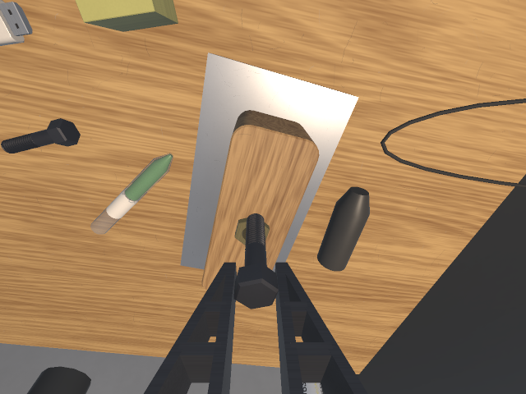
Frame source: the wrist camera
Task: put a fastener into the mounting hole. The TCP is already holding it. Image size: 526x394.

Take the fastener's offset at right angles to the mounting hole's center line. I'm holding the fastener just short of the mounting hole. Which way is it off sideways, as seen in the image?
Right.
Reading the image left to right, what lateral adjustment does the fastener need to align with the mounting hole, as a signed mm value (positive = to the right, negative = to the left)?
-1.9 mm
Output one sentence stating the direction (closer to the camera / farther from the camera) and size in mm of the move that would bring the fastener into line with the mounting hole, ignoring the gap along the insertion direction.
Move it 11.0 mm farther from the camera.
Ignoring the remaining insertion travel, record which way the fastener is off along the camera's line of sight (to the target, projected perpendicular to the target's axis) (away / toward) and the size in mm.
Toward, 11.0 mm
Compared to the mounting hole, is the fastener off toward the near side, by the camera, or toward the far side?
Toward the near side, 11.0 mm.
